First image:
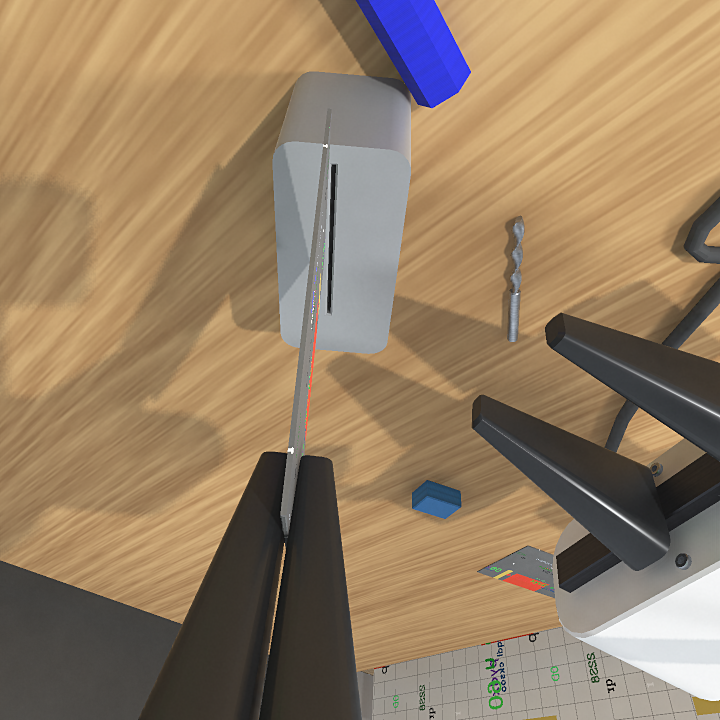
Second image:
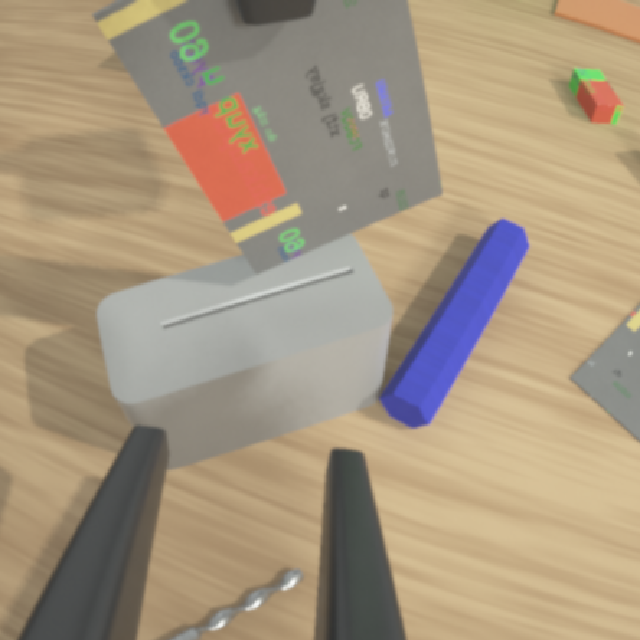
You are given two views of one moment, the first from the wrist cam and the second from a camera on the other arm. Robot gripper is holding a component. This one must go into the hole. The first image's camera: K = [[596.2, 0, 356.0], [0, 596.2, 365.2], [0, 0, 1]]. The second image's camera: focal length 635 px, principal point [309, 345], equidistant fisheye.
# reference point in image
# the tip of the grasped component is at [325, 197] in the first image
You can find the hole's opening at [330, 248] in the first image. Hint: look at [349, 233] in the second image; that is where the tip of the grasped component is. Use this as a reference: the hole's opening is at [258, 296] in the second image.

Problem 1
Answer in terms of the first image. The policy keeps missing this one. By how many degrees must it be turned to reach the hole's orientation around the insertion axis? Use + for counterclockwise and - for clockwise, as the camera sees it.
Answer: 2.0°

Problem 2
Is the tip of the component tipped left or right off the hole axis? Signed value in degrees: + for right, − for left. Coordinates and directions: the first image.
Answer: -2.5

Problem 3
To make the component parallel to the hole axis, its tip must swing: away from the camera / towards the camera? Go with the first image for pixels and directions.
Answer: away

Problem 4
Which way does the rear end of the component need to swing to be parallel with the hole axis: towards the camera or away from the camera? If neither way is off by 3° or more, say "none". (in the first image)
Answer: towards

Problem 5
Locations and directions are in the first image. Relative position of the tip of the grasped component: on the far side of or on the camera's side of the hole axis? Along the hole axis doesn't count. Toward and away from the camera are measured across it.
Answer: camera's side

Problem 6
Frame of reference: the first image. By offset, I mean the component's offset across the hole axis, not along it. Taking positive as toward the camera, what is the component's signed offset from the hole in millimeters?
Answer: +26 mm
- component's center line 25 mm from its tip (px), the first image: [316, 279]
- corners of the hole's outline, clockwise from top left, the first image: [331, 168], [335, 169], [330, 312], [326, 312]
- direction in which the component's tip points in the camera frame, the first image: [0.06, -0.89, 0.45]
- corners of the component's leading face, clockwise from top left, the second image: [260, 270], [436, 194], [438, 196], [261, 273]
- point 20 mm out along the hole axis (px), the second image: [251, 248]
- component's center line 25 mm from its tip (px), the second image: [326, 171]
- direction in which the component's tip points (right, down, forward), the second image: [0.26, 0.43, 0.86]
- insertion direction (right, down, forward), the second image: [0.02, 0.54, 0.84]
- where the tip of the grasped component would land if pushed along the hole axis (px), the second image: [348, 268]
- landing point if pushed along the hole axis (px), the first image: [330, 167]

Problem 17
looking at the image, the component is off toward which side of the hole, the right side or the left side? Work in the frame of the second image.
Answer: the right side

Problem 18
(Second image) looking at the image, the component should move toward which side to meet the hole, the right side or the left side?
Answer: the left side

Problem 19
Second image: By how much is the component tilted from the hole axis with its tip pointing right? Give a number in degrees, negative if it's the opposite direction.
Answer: +14.4

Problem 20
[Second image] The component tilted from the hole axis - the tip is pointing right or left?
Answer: right
